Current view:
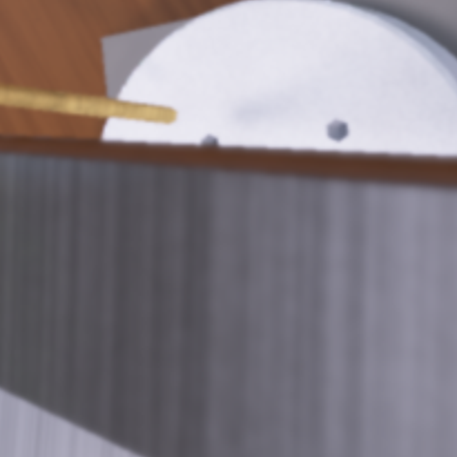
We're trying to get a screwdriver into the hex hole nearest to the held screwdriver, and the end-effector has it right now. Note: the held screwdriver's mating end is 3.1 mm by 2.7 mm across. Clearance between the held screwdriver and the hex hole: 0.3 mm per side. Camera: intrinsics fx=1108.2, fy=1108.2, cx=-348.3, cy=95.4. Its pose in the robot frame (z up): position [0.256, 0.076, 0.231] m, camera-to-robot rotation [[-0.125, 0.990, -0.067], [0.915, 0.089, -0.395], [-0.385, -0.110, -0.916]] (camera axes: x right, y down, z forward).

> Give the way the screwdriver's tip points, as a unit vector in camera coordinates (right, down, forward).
[0.87, 0.09, 0.49]

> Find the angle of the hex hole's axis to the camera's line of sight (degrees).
32

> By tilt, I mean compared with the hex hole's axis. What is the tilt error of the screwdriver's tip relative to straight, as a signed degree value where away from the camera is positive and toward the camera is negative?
-2°

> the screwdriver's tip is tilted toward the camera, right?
yes

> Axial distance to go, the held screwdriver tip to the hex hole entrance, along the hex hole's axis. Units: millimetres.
10 mm

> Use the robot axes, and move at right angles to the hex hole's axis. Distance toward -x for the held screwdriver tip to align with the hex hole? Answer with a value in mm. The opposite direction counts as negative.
-5

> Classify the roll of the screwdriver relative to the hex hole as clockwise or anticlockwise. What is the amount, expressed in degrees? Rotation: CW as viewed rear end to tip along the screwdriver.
Hard to tell from this view: probably between 30 degrees clockwise and 0 degrees. I'd look again from closer, or from another side.

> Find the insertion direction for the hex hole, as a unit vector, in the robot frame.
[-0.11, 0.57, -0.81]

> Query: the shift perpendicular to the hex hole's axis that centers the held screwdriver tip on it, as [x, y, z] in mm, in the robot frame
[4.6, 0.7, -0.1]

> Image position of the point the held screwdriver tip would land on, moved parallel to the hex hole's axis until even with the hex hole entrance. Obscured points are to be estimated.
(207, 117)

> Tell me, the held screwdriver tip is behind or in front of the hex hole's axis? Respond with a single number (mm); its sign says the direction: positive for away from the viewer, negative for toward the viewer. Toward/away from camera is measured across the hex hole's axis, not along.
1

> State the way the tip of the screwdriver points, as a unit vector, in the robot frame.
[-0.05, 0.61, -0.79]

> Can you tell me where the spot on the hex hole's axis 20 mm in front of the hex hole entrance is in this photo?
(137, 143)

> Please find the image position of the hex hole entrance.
(210, 144)

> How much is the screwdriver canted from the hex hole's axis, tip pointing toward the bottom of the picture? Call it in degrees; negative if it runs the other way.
3

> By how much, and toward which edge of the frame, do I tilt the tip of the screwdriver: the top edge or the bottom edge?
3° toward the top edge

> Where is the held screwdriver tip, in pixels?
(171, 115)

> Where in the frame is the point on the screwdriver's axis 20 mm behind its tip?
(90, 105)
